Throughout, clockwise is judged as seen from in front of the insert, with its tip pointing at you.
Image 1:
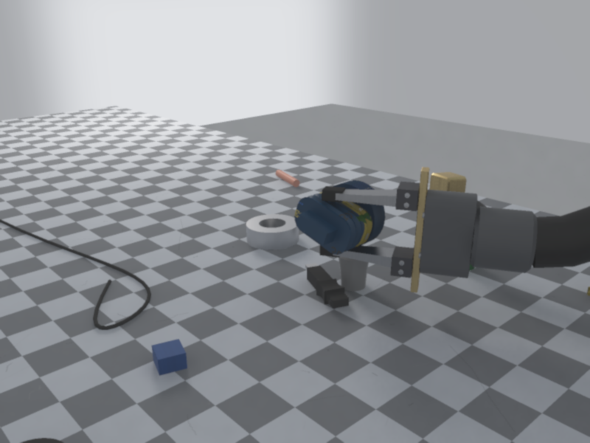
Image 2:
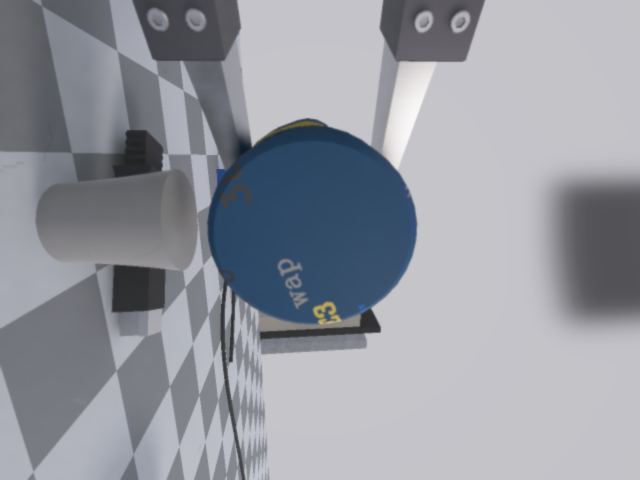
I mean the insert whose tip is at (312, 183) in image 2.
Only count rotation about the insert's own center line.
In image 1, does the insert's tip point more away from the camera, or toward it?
toward

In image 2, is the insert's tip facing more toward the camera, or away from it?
away

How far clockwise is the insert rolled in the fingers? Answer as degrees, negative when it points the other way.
19
